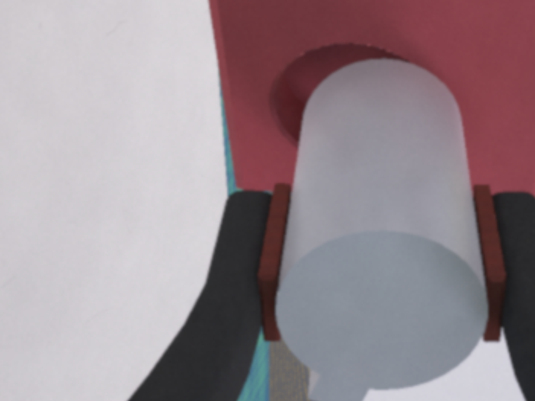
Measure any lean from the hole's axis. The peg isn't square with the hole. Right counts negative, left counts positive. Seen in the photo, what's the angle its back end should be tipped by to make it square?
3°
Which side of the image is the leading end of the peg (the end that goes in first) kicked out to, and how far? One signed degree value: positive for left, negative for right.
3°
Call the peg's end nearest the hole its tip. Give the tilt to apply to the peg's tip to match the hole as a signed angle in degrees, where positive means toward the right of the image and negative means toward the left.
+3°
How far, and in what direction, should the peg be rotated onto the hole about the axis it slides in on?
22 degrees counterclockwise
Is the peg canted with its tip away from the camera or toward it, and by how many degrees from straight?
Tip away from the camera, 12°
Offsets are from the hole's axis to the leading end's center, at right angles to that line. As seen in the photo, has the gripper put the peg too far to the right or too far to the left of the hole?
It has put it too far to the right.
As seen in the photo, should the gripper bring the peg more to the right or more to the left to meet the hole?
It should bring it more to the left.
